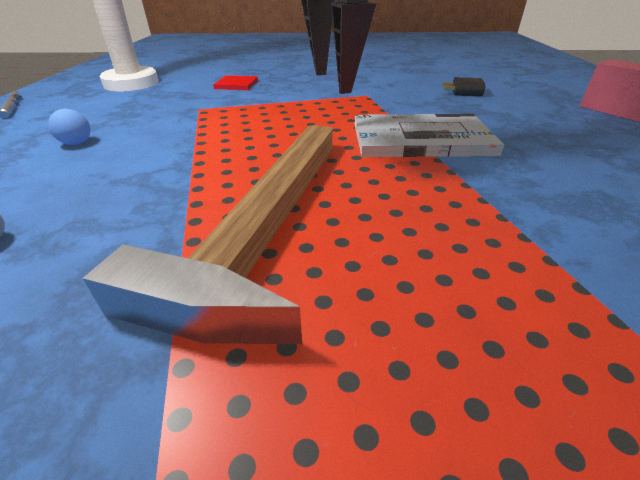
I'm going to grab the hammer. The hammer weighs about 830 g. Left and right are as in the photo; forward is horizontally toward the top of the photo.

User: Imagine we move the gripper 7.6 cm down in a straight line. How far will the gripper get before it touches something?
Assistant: About 7.2 cm
